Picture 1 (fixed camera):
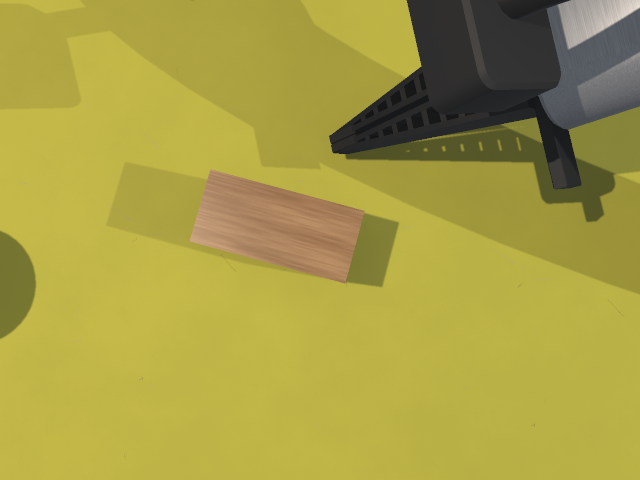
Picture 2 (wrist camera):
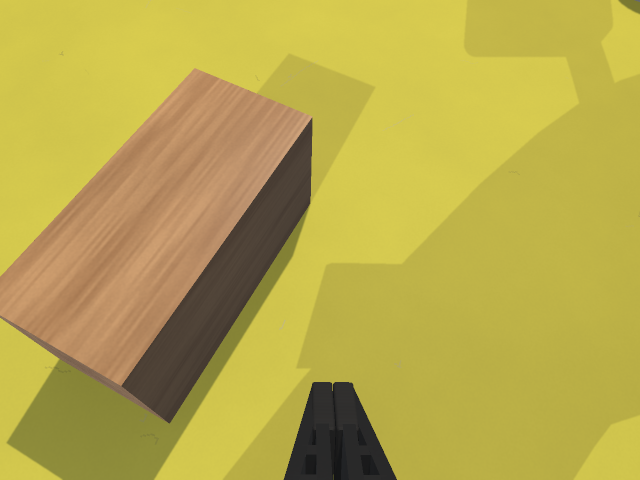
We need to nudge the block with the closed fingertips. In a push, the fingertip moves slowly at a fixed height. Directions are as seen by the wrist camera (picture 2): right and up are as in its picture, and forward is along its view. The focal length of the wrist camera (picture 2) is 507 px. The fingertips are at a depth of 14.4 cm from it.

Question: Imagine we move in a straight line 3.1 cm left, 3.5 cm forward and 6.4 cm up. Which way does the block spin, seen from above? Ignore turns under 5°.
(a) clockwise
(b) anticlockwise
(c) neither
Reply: b

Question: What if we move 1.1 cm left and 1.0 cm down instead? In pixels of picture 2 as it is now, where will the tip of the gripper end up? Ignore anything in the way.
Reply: (292, 440)

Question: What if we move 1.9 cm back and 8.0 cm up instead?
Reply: (334, 108)
